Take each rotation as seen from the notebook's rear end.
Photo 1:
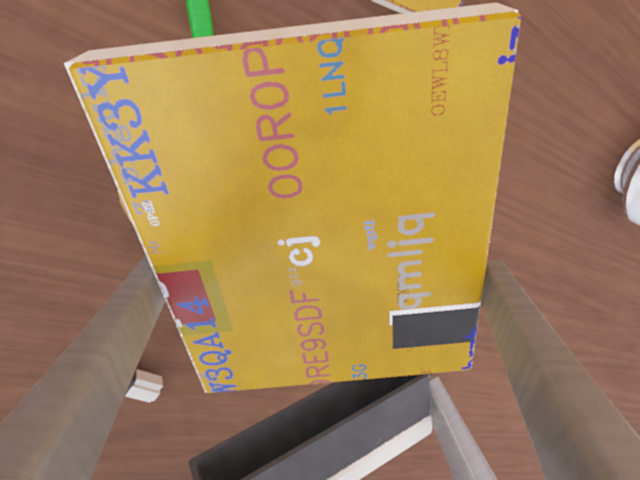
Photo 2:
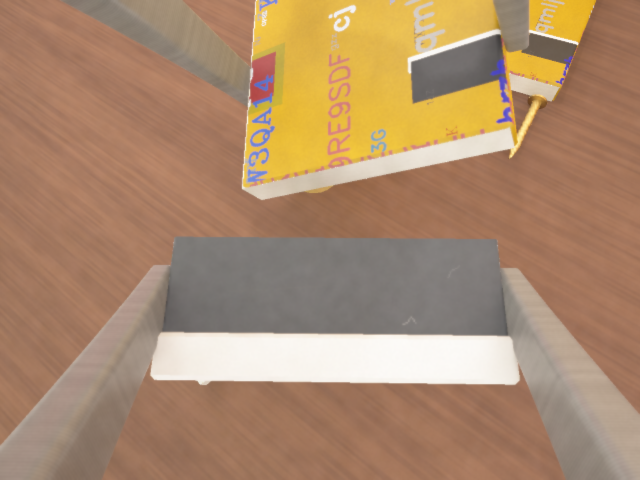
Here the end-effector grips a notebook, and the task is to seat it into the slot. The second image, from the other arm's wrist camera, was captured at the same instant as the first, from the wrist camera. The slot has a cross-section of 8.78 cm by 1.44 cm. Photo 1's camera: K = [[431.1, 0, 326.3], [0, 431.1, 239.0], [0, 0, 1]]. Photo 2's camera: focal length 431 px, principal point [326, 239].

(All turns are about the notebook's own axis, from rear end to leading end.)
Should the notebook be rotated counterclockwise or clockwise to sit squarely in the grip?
Clockwise
